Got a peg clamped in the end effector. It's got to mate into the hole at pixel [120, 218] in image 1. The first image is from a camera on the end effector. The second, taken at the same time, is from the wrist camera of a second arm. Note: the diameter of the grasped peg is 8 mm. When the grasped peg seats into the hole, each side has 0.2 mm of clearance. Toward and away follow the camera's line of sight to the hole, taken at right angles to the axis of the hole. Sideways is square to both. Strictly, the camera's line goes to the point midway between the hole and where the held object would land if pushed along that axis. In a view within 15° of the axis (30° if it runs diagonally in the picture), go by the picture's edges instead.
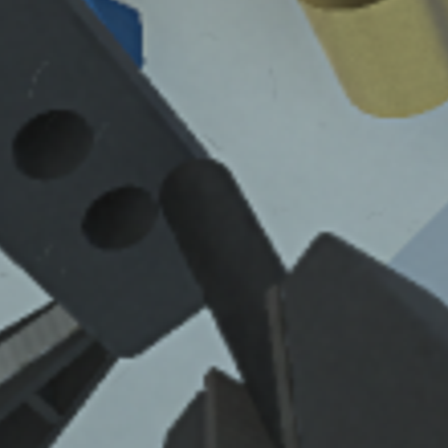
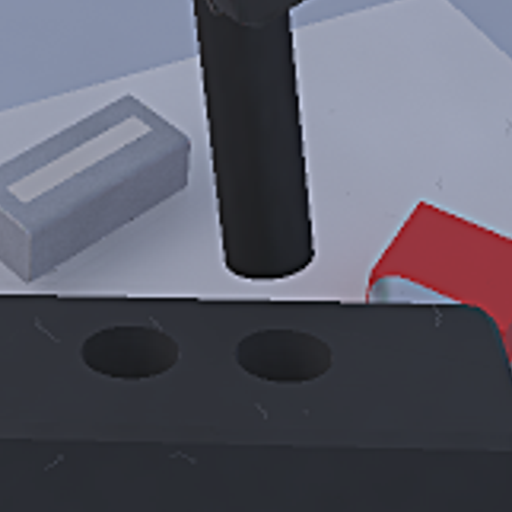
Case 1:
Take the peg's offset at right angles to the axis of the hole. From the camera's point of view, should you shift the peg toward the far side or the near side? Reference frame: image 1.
The far side

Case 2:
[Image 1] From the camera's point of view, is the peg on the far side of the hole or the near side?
The near side

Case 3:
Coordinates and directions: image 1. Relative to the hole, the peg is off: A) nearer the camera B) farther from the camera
A

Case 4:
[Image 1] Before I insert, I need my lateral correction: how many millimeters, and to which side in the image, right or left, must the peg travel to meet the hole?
8 mm, left

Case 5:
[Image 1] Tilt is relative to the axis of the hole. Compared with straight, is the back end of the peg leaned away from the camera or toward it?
Toward the camera

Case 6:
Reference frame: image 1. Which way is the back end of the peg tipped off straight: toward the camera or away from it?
The back end is tipped toward the camera.

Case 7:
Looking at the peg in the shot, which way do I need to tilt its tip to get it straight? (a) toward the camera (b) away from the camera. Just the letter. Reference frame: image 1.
a

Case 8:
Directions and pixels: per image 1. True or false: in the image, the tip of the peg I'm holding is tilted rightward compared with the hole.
True

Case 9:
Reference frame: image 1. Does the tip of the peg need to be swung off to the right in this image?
No.
